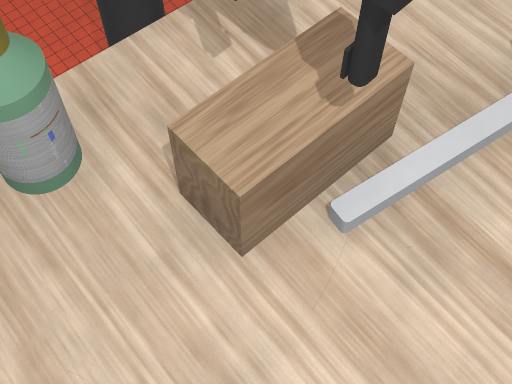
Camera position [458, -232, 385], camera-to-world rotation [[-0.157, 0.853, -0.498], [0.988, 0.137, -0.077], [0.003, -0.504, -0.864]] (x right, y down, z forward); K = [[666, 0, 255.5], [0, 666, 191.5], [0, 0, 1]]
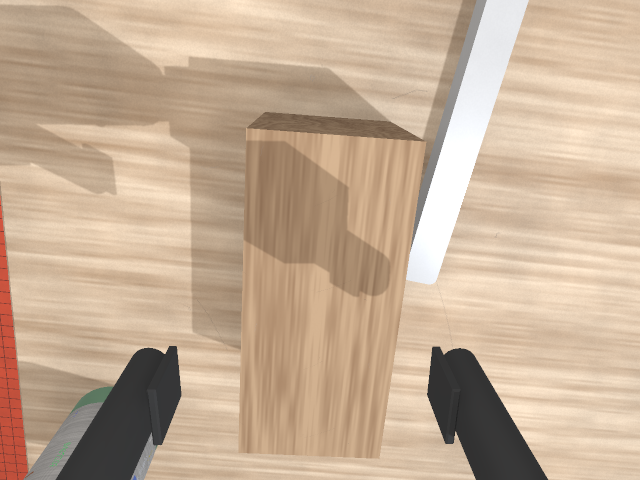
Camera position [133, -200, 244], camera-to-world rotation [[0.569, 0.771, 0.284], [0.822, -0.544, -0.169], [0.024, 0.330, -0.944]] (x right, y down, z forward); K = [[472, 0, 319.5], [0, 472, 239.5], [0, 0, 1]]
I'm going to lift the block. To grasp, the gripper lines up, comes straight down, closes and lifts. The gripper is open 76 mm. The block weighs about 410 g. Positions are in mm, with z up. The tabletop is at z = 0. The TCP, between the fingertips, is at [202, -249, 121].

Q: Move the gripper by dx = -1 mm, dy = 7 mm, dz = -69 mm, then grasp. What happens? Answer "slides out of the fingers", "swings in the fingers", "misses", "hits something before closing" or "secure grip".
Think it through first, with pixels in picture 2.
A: Open fingertips: [231, 268] and [404, 269]
Their height above the table: 52 mm
Way in: clear.
The fingers overlap it by 25 mm from their tips.
Width at the pads: 63 mm
Once gripped, the pads press on it head-on.
Weight: about 410 g
Center of mass: [319, 276], 9 mm horizontally from the middle of where it's gripped
The pads can hold that.
Answer: secure grip
